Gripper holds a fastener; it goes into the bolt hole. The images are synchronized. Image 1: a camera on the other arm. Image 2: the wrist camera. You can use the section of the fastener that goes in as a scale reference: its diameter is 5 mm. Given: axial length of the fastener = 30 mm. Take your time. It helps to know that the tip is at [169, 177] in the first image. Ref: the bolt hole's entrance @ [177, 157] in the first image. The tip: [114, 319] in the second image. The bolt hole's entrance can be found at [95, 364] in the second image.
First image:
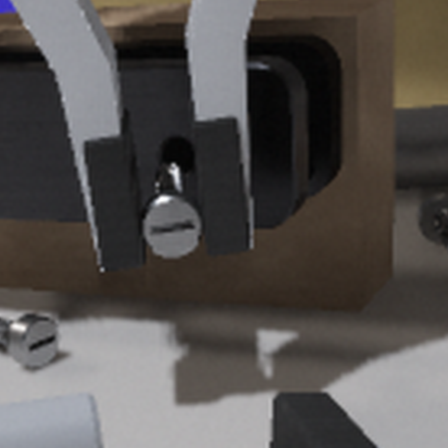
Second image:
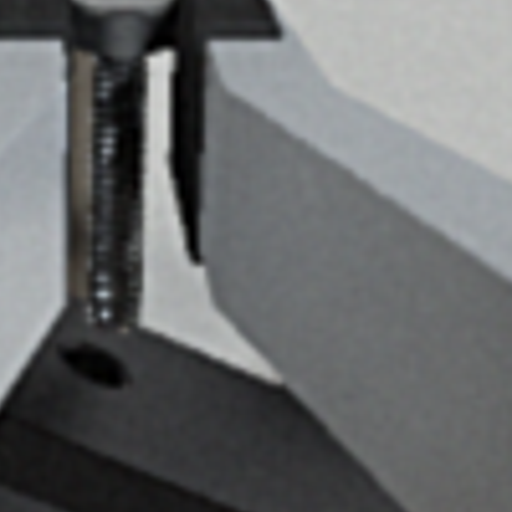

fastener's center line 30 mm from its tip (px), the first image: [172, 227]
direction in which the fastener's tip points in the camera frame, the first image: [0.12, -0.43, 0.89]
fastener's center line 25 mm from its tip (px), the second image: [121, 51]
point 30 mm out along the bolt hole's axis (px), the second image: [252, 74]
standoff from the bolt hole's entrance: 3.6 mm
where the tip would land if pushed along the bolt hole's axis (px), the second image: [96, 351]
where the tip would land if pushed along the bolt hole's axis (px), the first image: [178, 171]
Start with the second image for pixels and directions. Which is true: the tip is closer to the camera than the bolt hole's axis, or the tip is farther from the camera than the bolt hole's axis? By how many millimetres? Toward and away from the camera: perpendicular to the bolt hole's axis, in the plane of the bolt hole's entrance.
farther, 2.4 mm
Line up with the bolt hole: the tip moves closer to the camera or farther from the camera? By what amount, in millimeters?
closer, 2.4 mm
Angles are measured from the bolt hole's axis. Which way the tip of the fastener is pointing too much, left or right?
It points too much to the right.
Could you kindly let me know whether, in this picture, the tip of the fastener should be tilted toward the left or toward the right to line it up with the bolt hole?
The tip should be tilted toward the left.
